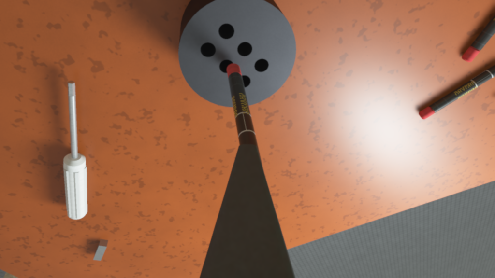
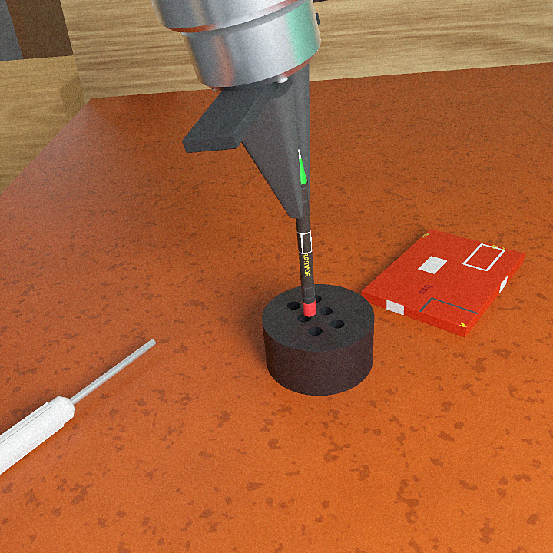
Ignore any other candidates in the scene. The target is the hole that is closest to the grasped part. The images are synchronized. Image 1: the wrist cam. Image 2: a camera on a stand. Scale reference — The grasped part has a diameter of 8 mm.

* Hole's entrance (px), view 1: [226, 66]
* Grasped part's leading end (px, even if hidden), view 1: [233, 68]
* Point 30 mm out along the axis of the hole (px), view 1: [231, 92]
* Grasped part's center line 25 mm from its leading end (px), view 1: [238, 92]
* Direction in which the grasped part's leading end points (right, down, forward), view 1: [-0.14, -0.68, 0.72]
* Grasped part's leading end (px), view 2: [309, 313]
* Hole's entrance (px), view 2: [304, 317]
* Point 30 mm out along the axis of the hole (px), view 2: [302, 277]
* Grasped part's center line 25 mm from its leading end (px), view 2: [307, 281]
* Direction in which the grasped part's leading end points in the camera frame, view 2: [0.09, 0.81, 0.58]
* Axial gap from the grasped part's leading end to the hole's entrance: 4 mm
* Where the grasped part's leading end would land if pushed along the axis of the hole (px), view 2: [309, 318]
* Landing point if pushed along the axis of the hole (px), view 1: [232, 65]

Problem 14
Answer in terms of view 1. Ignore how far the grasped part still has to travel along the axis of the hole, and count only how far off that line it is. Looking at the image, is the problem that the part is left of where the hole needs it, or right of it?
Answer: It's right of it.

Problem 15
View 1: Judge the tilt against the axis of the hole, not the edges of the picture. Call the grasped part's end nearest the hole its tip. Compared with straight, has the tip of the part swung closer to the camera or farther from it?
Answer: closer

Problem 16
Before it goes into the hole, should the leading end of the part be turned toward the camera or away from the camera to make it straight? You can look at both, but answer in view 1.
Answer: away

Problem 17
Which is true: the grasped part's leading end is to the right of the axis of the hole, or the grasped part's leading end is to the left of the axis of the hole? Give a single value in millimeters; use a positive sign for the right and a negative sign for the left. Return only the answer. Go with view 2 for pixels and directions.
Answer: 4

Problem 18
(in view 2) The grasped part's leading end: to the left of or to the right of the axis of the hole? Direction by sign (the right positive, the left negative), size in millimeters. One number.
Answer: 4
